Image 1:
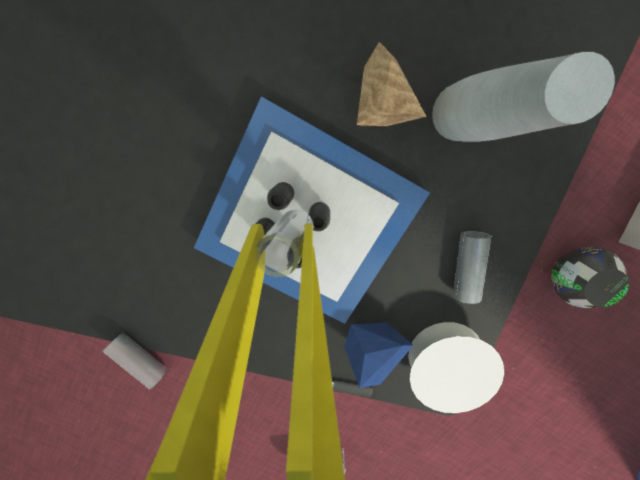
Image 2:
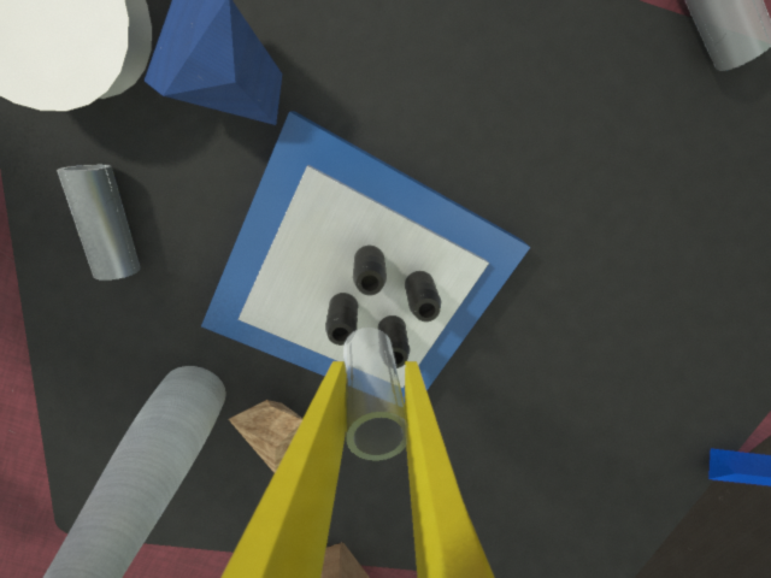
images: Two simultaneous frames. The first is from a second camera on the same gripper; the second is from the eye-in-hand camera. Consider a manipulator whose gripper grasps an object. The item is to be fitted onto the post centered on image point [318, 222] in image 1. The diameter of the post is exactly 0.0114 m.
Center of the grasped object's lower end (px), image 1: (296, 226)
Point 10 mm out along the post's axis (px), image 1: (316, 228)
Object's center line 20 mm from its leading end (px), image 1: (287, 239)
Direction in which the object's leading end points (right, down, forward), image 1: [0.10, -0.30, 0.95]
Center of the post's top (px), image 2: (340, 334)
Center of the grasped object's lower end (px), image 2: (367, 347)
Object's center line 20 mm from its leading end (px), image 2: (372, 387)
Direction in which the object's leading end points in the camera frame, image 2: [-0.11, -0.42, 0.90]
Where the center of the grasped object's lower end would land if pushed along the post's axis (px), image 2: (367, 334)
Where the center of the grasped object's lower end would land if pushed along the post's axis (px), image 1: (298, 221)

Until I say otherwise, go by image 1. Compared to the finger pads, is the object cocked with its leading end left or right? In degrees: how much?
6.2 deg right

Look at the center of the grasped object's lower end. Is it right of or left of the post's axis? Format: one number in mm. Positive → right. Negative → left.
-9

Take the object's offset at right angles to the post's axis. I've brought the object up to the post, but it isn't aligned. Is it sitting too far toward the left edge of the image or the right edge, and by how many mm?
The left edge, 9 mm

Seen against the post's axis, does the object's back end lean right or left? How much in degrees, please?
3.6 deg left
